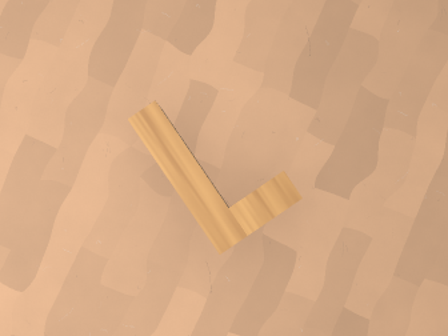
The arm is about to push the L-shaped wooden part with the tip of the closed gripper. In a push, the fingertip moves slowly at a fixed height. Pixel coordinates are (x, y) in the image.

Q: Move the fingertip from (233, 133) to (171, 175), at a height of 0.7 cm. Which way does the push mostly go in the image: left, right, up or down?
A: left

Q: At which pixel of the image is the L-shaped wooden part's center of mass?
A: (211, 186)

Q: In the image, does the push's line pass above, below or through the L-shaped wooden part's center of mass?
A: Above it

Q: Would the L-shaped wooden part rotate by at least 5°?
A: Yes
